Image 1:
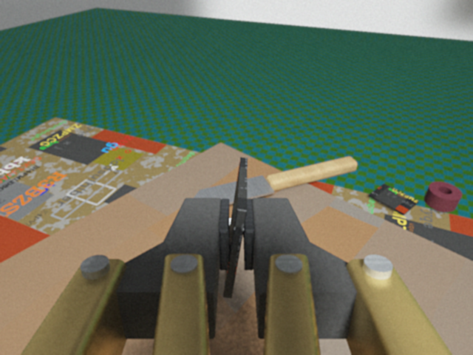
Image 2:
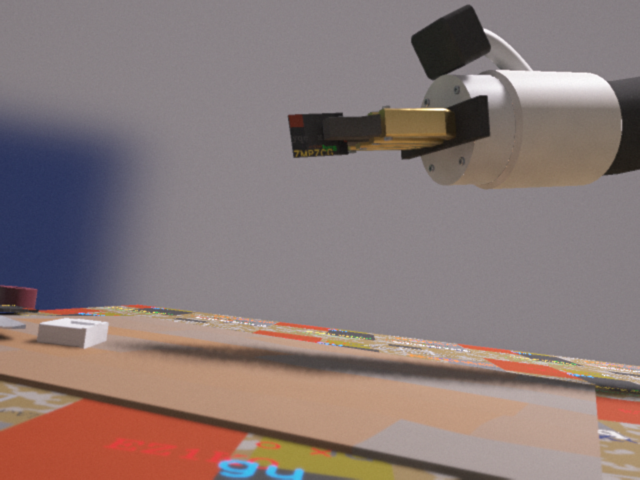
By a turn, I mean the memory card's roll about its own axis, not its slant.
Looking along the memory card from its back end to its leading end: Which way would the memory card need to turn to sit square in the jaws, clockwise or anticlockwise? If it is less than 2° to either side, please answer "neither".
anticlockwise
